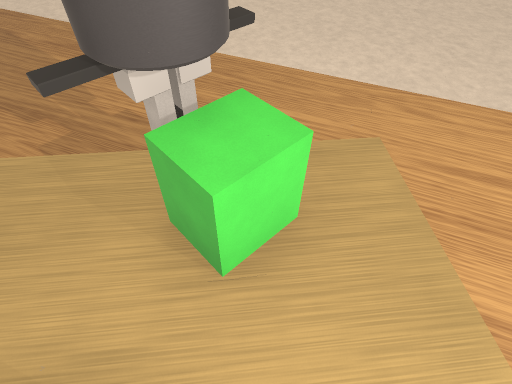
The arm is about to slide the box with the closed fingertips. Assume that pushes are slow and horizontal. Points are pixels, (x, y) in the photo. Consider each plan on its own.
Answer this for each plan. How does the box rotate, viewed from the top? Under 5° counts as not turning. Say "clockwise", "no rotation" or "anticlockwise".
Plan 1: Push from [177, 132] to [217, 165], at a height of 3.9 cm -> no rotation
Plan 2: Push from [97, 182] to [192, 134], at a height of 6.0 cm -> clockwise
